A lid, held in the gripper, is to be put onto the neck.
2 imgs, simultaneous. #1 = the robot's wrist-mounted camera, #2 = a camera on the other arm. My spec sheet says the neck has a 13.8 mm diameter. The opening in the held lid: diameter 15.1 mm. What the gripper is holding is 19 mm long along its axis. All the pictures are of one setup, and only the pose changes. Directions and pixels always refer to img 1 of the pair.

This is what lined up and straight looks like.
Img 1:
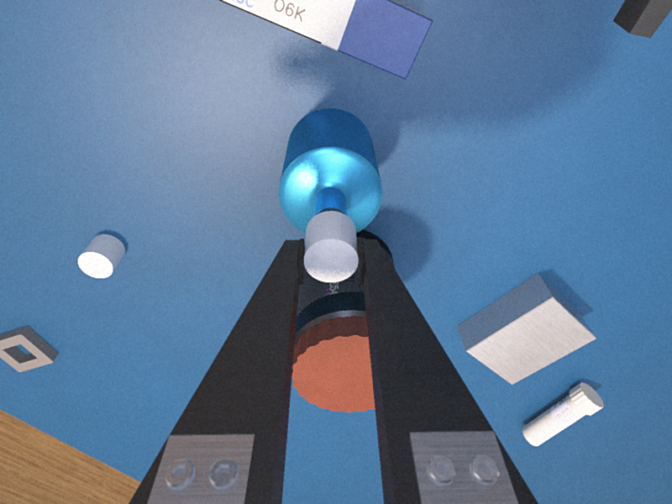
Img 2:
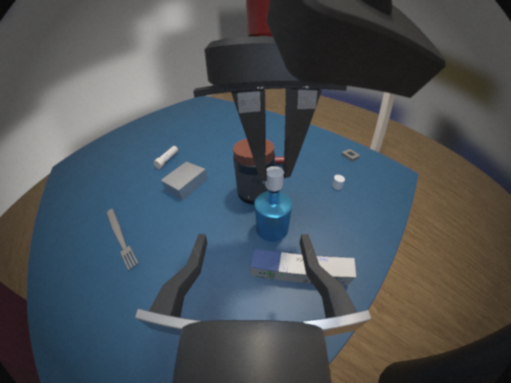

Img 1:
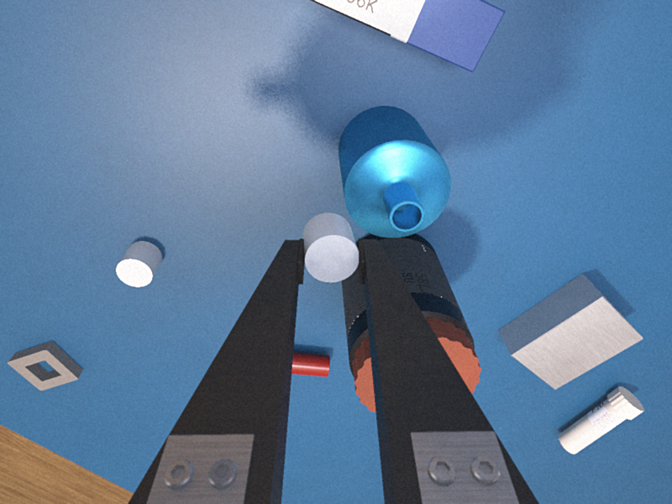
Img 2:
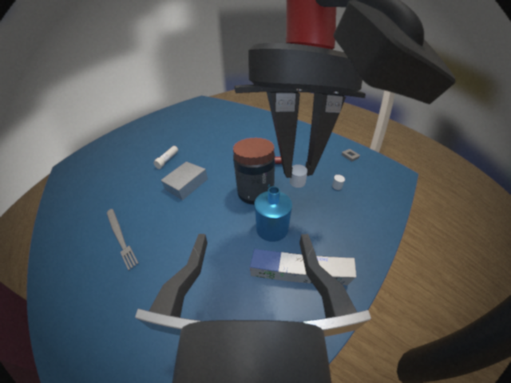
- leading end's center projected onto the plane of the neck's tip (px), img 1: (327, 233)

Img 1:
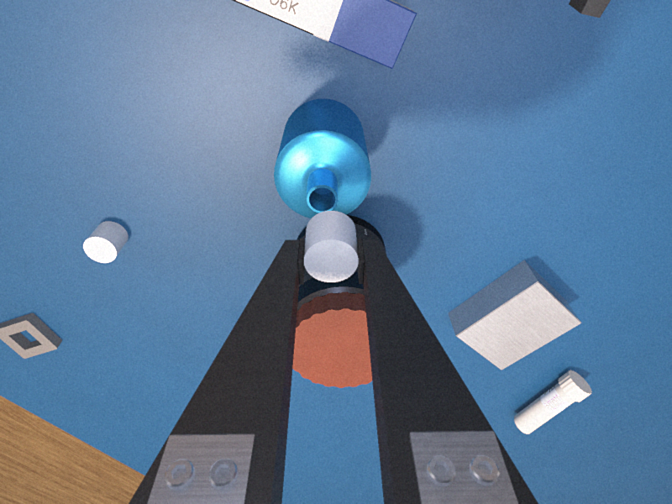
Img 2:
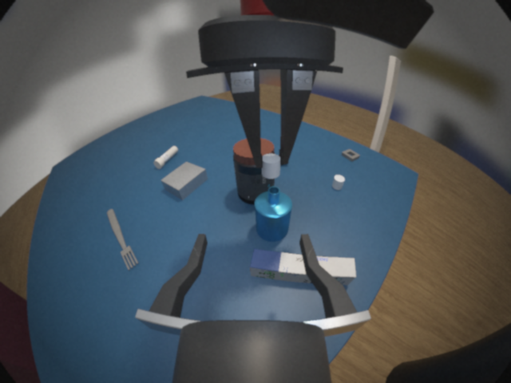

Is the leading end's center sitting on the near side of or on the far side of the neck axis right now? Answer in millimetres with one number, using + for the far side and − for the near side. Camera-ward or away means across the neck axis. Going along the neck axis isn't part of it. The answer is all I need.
1
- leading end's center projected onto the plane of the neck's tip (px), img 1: (330, 202)
